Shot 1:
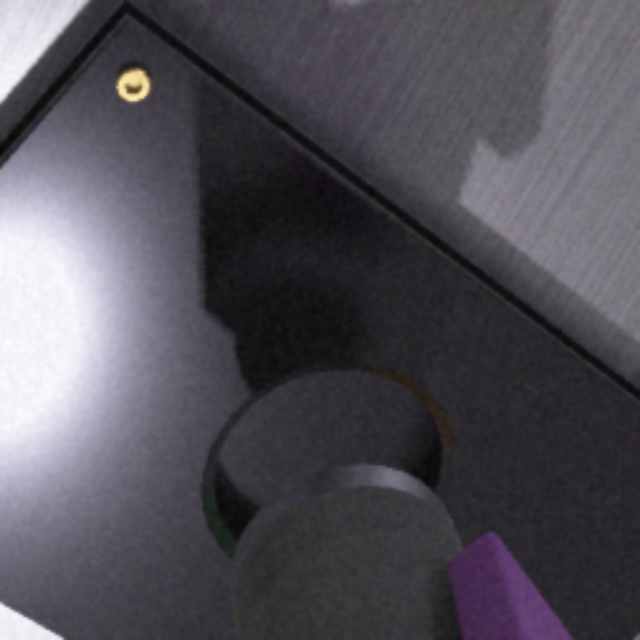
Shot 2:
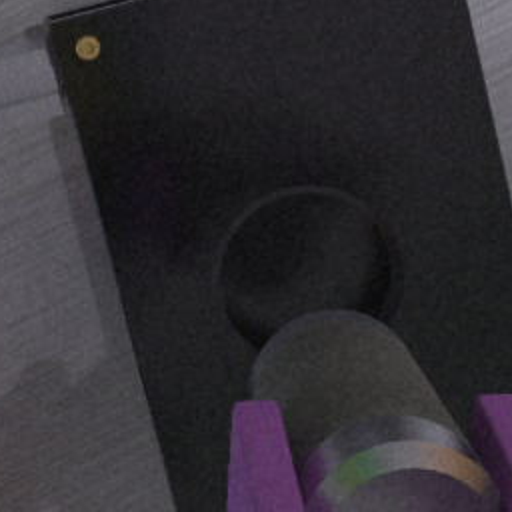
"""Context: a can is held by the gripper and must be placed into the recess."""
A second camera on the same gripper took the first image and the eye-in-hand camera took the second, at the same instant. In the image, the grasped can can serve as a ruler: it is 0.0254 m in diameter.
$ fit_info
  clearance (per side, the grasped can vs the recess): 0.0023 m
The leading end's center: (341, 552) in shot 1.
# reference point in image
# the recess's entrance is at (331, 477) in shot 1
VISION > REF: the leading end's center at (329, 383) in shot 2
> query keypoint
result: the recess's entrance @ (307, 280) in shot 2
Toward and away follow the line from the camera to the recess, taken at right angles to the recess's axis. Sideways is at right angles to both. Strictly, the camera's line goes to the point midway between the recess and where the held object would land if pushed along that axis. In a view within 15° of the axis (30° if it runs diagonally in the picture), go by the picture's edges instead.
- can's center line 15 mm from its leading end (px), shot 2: (358, 444)
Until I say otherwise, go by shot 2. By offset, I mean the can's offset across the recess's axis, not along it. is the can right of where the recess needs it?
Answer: no
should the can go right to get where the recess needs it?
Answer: yes
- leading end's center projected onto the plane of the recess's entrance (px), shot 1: (311, 435)
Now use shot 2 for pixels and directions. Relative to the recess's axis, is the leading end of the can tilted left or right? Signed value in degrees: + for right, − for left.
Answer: 1
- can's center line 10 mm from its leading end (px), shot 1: (360, 622)
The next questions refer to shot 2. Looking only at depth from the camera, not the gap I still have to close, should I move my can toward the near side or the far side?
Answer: Toward the near side.
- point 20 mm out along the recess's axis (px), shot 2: (340, 340)
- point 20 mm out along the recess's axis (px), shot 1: (363, 599)
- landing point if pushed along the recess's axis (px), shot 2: (298, 320)
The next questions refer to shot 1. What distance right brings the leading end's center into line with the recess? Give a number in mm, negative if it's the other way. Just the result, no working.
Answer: 1
